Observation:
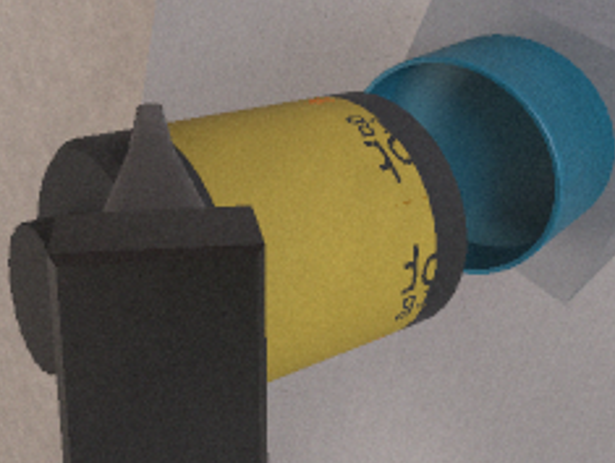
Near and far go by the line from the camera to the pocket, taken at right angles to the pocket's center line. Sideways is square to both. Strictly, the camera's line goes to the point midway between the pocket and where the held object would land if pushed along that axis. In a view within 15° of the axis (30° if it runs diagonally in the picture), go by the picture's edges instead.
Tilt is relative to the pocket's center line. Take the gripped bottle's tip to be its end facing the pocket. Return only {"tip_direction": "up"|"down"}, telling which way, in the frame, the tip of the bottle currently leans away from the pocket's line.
{"tip_direction": "down"}
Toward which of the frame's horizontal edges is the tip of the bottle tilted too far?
Toward the bottom edge
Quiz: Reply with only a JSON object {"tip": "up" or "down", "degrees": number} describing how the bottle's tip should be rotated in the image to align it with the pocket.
{"tip": "up", "degrees": 10}
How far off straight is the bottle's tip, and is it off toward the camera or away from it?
7°, toward the camera
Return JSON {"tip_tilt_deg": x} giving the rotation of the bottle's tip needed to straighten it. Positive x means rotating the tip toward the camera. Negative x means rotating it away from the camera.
{"tip_tilt_deg": -7}
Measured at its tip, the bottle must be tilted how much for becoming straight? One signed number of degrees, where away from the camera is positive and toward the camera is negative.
+7°
